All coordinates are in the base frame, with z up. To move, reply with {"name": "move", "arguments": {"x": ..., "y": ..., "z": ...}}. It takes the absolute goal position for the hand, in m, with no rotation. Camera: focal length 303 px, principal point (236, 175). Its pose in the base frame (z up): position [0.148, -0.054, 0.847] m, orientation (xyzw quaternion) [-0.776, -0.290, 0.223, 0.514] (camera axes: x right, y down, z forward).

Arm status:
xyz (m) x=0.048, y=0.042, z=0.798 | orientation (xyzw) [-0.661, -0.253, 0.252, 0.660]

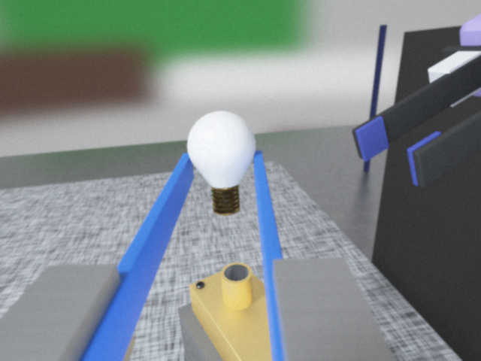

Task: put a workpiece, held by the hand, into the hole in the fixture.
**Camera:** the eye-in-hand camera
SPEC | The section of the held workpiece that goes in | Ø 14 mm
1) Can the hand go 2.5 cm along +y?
{"name": "move", "arguments": {"x": 0.048, "y": 0.067, "z": 0.798}}
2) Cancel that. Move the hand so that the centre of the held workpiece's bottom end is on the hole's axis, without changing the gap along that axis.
{"name": "move", "arguments": {"x": 0.044, "y": 0.050, "z": 0.798}}
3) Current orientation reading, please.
[-0.661, -0.253, 0.252, 0.660]
